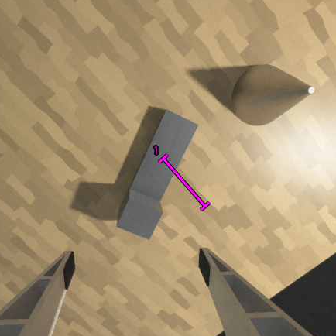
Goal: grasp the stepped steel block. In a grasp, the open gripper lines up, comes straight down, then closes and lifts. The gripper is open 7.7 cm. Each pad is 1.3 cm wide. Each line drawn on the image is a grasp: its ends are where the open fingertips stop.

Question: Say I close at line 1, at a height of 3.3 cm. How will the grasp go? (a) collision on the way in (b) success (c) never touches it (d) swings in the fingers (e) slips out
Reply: c
